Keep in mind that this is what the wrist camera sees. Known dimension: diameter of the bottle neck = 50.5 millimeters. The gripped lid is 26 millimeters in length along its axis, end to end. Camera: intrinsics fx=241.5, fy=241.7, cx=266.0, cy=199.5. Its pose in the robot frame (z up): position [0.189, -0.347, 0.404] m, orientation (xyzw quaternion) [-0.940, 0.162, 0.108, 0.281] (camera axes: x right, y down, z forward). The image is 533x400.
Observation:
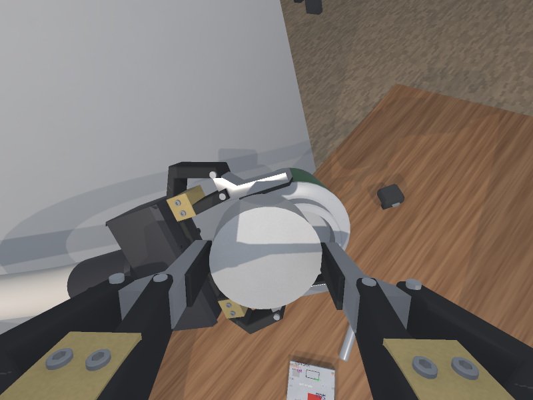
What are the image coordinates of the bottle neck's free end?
[301, 243]
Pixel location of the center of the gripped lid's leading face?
[262, 239]
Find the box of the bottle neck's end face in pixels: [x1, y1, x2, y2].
[261, 205, 340, 278]
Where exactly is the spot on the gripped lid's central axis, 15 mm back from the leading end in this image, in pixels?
[265, 251]
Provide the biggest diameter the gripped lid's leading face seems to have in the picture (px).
94
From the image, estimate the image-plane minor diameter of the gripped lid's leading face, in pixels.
86
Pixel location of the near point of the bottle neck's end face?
[297, 205]
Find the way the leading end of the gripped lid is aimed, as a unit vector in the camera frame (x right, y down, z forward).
[-0.09, -0.26, 0.96]
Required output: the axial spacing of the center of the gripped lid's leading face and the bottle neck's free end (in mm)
3.5
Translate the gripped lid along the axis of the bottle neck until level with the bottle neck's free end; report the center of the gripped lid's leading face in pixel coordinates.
[263, 237]
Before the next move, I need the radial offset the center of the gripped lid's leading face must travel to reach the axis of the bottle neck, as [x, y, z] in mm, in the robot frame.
[19.9, -8.5, -9.4]
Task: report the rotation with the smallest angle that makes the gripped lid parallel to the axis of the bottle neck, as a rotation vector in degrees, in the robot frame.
[-3, -4, -4]
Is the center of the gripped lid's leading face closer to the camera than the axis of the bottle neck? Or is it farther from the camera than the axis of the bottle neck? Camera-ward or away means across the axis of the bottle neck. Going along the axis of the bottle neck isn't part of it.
closer
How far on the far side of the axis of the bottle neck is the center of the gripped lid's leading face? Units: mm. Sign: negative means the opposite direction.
-6.9
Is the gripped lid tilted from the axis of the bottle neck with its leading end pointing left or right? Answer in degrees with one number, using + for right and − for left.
-6
